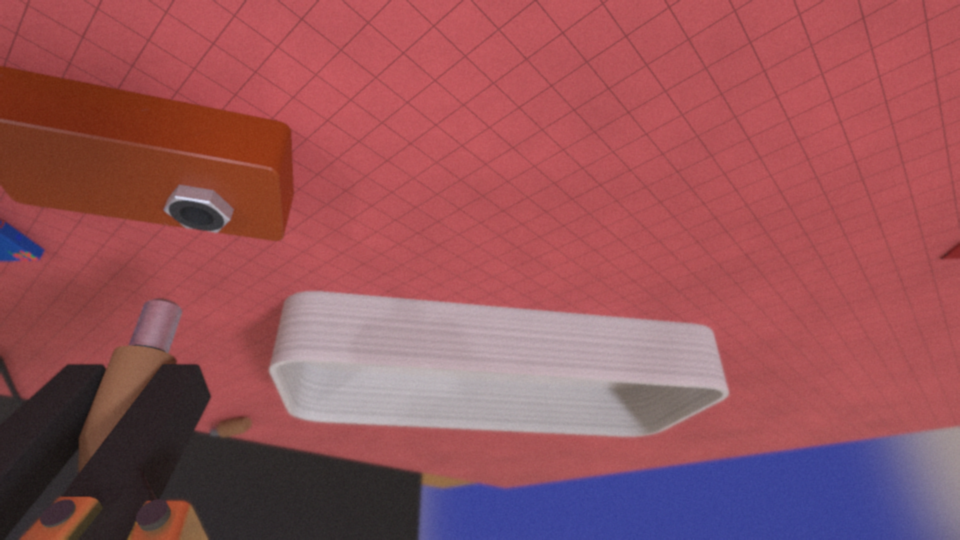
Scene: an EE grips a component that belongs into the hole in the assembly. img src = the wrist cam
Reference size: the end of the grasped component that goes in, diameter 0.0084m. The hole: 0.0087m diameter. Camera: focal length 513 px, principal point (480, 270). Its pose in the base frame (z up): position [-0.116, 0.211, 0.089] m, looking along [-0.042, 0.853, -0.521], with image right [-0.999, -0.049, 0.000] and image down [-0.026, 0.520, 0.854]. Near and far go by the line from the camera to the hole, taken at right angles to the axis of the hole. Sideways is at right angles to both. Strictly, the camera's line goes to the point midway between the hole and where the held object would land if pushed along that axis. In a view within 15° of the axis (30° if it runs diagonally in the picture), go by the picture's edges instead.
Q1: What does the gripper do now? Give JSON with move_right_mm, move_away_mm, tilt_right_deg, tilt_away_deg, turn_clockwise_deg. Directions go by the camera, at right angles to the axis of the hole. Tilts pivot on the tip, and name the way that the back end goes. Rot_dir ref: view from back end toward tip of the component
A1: {"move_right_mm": 0.1, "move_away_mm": 0.0, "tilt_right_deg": 0, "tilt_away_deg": 0, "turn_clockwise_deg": 0}

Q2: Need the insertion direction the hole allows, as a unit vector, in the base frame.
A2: [0.00, 0.00, -1.00]

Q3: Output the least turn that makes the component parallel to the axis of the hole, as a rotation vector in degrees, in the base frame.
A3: [0, 0, 0]

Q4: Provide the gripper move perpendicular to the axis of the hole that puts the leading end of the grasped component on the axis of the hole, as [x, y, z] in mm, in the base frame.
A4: [0.0, 0.1, 0.0]

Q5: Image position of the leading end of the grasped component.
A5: (165, 303)

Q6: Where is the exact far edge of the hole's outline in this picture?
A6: (194, 223)

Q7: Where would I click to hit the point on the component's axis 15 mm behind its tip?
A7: (144, 360)

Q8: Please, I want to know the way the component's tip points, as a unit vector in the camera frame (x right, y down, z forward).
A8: [0.00, -0.85, 0.52]

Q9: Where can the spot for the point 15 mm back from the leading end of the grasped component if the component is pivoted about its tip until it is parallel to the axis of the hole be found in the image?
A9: (144, 360)

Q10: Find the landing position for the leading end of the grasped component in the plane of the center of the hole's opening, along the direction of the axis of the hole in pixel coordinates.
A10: (196, 216)
